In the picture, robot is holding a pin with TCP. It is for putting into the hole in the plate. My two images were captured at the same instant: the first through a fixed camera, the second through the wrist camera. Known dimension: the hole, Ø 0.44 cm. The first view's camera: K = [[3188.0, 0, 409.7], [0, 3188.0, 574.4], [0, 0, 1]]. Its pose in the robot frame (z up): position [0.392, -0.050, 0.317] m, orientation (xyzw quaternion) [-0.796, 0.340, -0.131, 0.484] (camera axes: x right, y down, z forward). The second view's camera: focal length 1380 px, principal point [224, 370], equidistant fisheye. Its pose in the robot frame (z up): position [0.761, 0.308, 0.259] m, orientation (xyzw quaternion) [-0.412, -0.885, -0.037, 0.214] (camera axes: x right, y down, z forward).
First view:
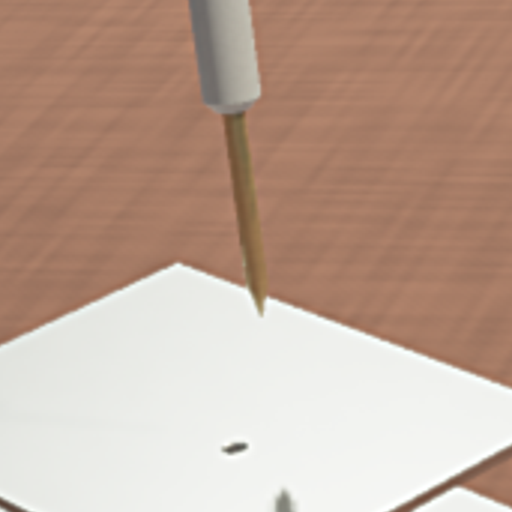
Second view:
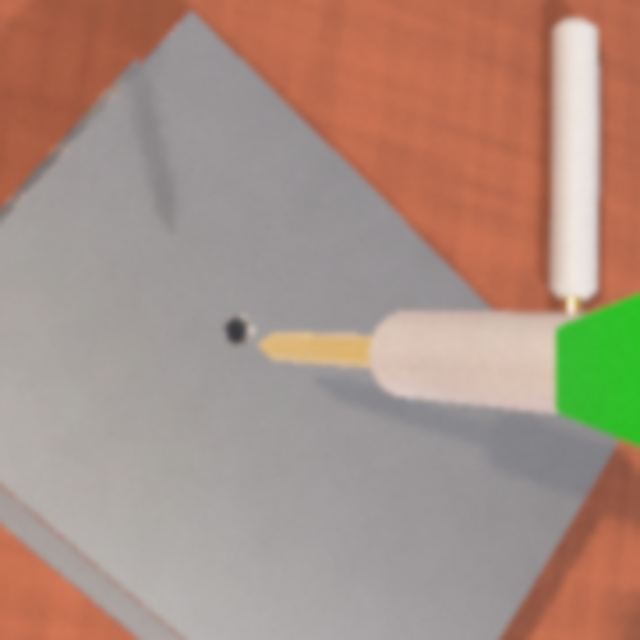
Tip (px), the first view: [261, 316]
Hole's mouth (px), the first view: [234, 447]
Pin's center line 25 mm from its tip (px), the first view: [242, 176]
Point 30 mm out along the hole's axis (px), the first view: [208, 293]
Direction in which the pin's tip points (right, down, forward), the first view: [0.11, 0.93, 0.36]
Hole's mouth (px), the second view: [238, 330]
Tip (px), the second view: [259, 345]
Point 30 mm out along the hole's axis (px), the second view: [328, 301]
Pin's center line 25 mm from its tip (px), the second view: [347, 350]
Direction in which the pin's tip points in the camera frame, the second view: [-0.42, -0.04, 0.91]
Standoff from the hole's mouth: 22 mm
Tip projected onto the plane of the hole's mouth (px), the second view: [197, 363]
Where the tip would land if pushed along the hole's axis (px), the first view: [279, 431]

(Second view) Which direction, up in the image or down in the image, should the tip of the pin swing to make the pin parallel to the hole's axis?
Down

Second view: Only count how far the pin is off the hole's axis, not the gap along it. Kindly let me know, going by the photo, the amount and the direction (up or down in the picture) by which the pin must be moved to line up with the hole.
Up, 3 mm

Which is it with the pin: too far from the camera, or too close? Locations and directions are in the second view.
Too close to the camera, 9 mm.
